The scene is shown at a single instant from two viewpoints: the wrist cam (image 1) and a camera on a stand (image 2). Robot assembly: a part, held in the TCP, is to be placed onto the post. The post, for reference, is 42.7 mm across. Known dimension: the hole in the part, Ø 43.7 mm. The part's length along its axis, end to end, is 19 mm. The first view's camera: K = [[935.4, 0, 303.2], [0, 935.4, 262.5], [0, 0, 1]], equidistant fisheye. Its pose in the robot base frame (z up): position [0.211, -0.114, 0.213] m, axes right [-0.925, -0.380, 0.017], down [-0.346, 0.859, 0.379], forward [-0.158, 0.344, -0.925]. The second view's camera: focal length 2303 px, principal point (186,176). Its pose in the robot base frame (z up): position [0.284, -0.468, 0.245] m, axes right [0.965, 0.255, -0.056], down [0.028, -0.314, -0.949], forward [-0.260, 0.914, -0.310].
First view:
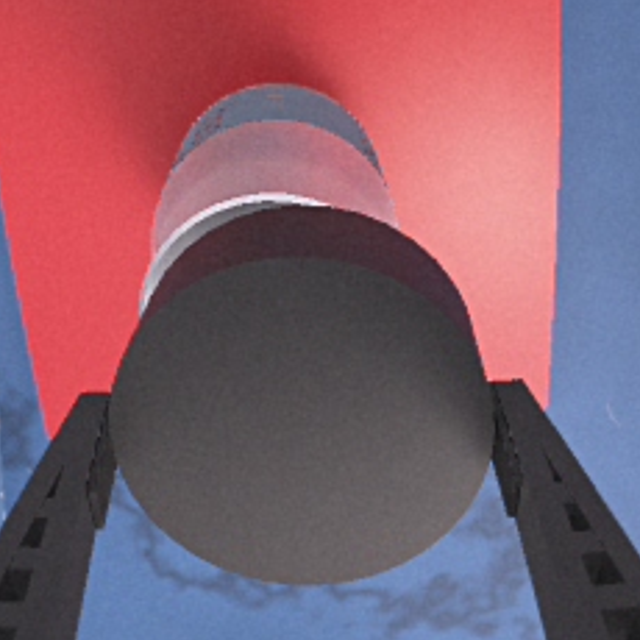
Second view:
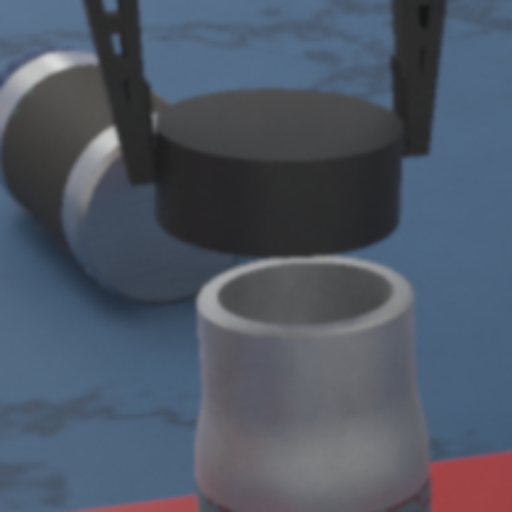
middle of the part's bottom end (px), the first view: (306,366)
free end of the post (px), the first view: (272,324)
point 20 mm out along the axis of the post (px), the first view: (270,387)
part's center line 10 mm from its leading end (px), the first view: (303,401)
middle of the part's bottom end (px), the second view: (277,216)
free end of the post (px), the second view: (304,292)
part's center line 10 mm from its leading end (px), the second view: (278,168)
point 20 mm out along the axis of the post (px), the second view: (300,196)
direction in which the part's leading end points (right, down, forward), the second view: [-0.01, 0.95, 0.32]
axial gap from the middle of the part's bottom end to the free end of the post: 17 mm
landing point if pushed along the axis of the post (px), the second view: (281,298)
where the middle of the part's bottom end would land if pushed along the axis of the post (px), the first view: (304,314)
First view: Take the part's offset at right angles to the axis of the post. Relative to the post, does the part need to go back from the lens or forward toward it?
Back from the lens, 2 mm.
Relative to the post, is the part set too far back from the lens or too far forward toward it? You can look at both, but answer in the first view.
Too far forward toward the lens, 2 mm.
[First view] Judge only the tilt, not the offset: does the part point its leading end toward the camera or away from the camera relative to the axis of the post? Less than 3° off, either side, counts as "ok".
ok
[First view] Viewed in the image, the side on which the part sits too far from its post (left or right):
Right
